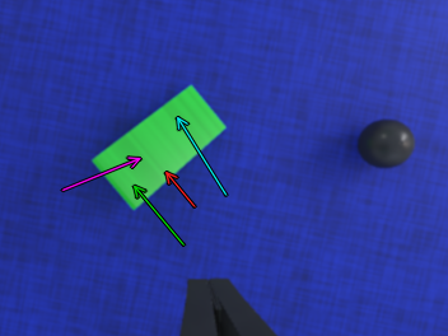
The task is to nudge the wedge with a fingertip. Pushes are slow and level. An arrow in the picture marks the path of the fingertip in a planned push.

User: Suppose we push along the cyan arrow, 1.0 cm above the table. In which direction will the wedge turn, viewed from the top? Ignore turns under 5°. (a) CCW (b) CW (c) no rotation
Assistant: a
